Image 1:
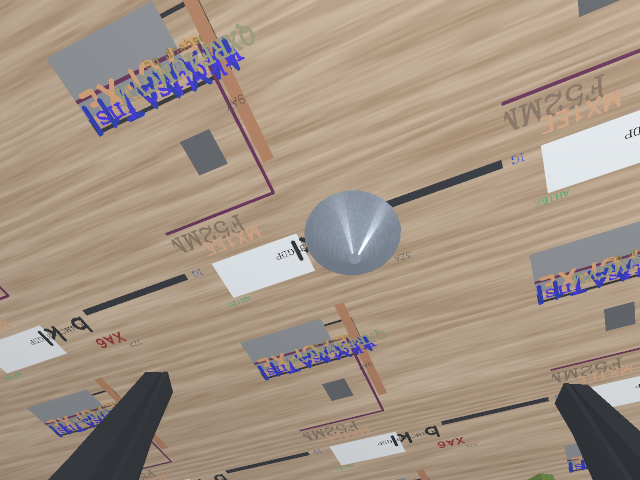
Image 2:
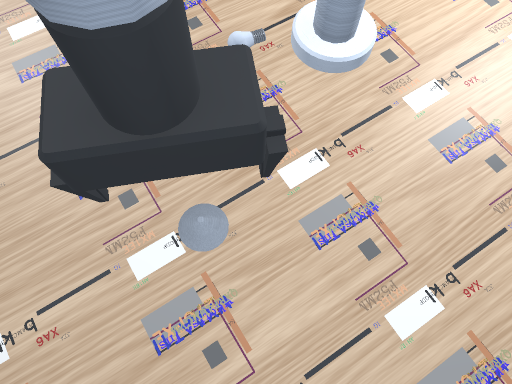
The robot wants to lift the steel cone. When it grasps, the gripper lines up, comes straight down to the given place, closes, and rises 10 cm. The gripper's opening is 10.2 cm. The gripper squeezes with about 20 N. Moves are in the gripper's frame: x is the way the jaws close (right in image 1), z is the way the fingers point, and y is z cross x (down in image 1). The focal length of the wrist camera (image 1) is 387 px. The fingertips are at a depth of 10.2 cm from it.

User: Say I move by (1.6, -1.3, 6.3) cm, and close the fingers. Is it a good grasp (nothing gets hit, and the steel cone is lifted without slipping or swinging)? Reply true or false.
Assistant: false

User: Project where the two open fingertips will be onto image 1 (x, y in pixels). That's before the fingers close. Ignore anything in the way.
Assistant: (265, 228) and (528, 234)

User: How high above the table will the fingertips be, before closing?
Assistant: 2.5 cm

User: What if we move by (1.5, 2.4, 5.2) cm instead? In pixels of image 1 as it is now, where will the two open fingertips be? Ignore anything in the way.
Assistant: (263, 322) and (512, 329)
